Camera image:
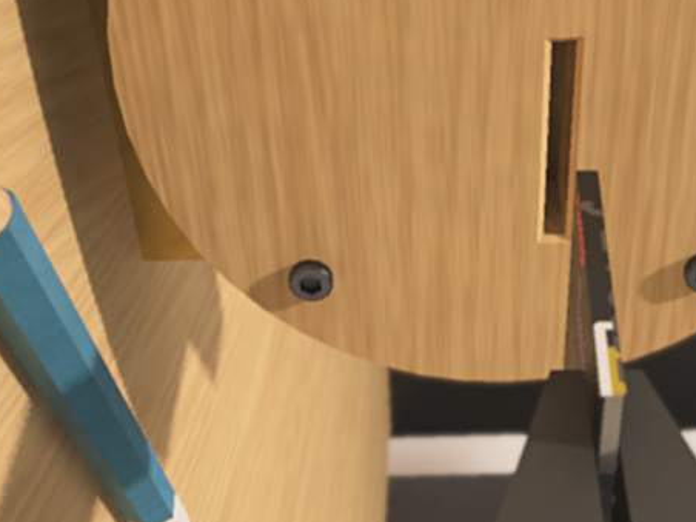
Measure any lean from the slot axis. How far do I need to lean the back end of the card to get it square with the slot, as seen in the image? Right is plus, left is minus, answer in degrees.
2°

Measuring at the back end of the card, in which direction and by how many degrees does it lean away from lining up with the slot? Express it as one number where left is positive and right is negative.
+2°

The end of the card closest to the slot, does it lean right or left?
It leans right.
